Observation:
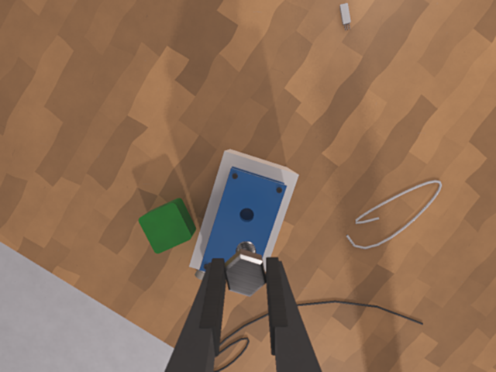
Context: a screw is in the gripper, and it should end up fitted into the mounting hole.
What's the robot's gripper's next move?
It's lined up and straight, so guide it straight in.
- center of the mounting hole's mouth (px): (246, 215)
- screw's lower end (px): (245, 250)
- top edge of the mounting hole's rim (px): (246, 207)
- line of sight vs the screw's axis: 20°
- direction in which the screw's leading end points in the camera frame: [0.00, -0.14, 0.99]
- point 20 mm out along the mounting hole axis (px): (246, 221)
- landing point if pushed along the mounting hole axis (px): (246, 214)
